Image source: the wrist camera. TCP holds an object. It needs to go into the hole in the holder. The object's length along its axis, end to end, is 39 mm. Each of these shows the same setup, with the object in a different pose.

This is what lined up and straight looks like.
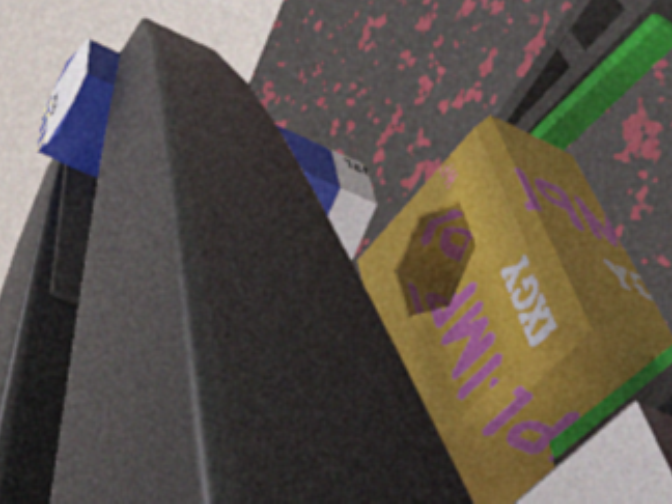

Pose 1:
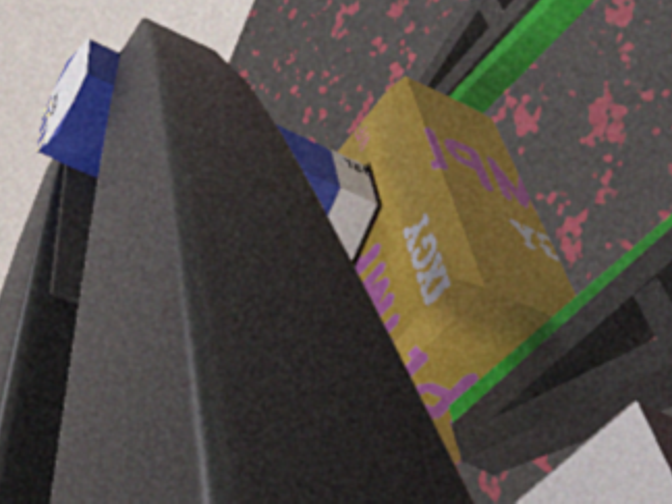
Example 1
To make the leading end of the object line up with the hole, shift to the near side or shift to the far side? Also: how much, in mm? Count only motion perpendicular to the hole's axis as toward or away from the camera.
0 mm

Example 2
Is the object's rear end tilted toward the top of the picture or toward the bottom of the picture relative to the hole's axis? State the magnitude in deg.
0°

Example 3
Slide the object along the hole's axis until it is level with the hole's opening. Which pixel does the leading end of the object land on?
[343, 218]

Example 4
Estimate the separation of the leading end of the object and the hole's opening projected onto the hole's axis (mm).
0 mm

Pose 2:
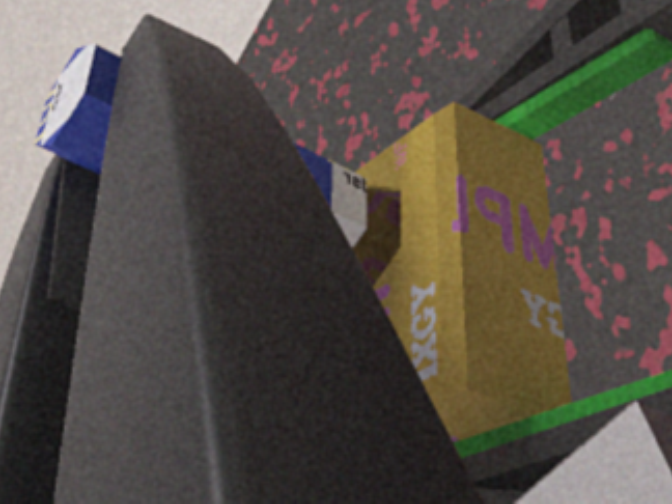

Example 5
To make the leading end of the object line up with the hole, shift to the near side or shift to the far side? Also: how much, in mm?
0 mm

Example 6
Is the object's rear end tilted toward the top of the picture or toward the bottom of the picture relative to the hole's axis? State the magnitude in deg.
Up, 2°

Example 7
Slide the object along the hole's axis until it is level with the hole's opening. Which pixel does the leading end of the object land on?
[365, 237]

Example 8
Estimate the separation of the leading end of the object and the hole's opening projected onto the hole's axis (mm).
5 mm

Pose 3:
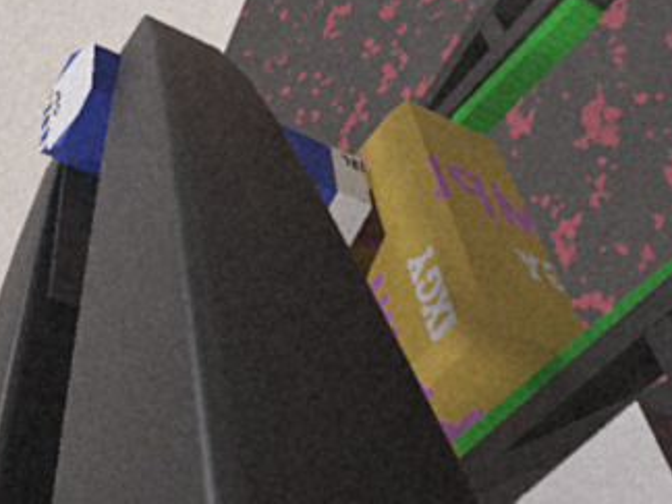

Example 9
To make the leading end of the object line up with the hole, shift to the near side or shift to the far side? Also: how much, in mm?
Near side, 5 mm

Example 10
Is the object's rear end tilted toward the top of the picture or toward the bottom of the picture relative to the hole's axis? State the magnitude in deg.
Down, 1°

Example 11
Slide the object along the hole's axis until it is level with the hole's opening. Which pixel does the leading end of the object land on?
[340, 211]

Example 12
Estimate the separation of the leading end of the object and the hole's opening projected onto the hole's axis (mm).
1 mm

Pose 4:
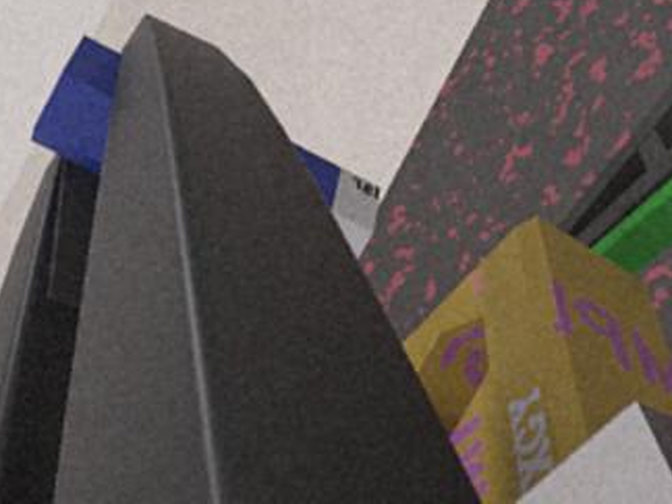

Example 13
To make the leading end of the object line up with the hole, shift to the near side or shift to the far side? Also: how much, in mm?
Near side, 14 mm

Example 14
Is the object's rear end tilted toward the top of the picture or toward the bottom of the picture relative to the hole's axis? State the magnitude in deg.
Down, 4°

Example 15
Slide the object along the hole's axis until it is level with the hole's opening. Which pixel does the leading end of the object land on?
[432, 288]

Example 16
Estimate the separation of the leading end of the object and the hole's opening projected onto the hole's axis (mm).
11 mm

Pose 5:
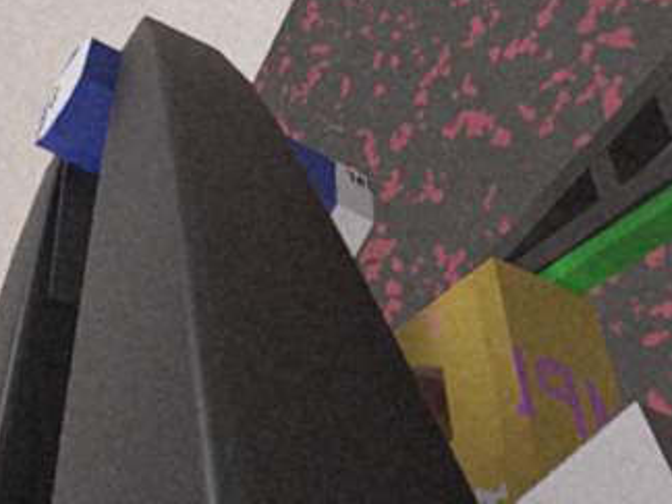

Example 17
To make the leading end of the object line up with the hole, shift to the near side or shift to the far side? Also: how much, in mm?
Near side, 16 mm

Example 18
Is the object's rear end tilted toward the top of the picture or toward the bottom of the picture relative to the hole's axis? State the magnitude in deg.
Up, 3°

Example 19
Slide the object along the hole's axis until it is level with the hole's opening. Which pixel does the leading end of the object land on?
[385, 249]

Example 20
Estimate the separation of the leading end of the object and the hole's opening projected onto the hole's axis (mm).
7 mm
